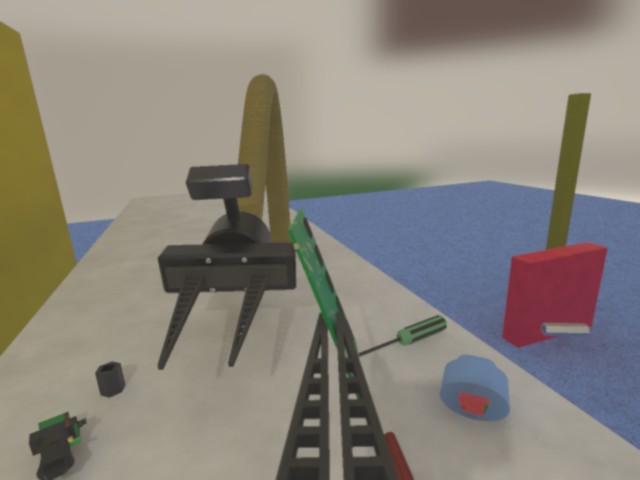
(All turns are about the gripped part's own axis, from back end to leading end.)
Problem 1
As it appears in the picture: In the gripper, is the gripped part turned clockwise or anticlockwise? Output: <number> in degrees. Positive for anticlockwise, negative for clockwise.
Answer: 19
